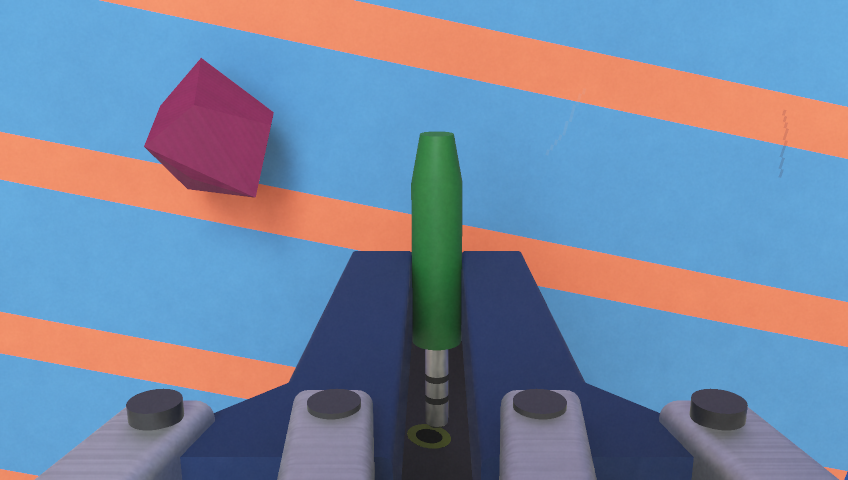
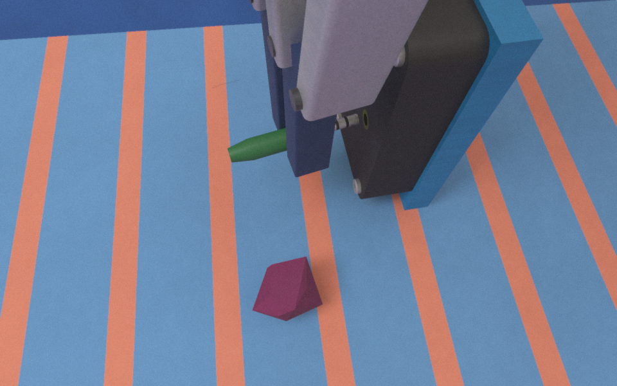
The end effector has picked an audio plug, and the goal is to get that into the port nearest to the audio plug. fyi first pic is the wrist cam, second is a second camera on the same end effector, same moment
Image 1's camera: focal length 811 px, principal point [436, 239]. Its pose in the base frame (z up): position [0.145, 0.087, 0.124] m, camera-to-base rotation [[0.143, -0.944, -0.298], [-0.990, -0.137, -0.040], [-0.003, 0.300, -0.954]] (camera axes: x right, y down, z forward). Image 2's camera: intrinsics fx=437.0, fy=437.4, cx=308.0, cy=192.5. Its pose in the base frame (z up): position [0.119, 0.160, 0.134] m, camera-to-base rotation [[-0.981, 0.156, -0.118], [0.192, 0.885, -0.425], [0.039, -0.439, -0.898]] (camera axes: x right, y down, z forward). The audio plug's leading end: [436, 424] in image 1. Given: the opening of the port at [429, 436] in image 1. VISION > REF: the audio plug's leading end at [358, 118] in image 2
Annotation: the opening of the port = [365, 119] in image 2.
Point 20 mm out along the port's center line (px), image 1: [448, 318]
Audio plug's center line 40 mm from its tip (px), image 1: [436, 169]
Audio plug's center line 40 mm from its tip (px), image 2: [244, 151]
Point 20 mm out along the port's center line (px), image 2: [307, 127]
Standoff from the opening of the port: 2 mm
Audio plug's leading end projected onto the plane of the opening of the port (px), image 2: [365, 117]
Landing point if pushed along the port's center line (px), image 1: [434, 436]
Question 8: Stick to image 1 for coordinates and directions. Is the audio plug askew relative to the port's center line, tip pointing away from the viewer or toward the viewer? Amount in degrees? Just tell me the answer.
Toward, 1°
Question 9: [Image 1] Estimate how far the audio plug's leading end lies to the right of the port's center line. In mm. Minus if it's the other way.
+1
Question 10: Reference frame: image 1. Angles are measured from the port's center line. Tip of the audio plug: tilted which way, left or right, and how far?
8° to the right
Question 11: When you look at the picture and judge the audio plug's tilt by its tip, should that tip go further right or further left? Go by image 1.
The tip should go further left.
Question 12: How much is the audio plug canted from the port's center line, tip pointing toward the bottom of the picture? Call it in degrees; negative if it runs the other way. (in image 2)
-8
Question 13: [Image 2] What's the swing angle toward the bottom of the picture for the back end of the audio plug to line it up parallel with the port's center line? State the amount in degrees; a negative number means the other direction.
-8
